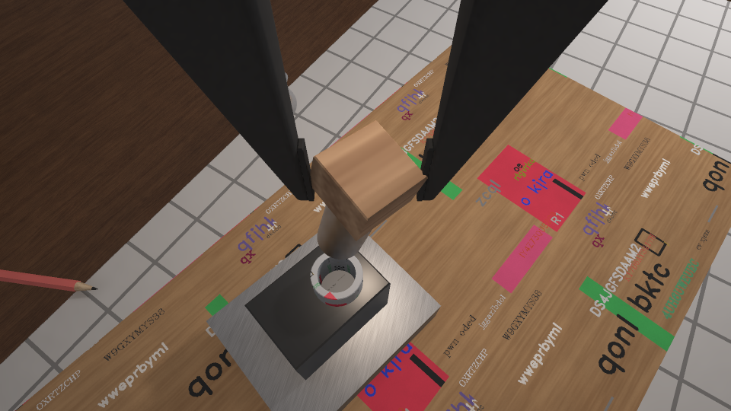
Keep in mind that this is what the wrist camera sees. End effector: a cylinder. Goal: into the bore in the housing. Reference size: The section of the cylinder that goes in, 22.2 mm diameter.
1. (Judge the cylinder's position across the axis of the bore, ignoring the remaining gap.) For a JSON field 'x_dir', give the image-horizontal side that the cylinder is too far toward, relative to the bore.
right
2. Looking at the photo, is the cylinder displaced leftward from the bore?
No
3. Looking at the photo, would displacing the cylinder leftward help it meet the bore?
Yes
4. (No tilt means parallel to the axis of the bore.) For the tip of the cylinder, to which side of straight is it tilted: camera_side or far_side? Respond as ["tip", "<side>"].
["tip", "far_side"]
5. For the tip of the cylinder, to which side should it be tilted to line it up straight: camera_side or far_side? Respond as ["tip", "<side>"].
["tip", "camera_side"]
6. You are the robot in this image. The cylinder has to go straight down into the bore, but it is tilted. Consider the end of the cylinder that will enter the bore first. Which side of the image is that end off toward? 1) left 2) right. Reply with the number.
1
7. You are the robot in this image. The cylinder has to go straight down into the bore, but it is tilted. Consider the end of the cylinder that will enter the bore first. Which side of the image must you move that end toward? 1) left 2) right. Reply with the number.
2
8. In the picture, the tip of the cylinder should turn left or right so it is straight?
right
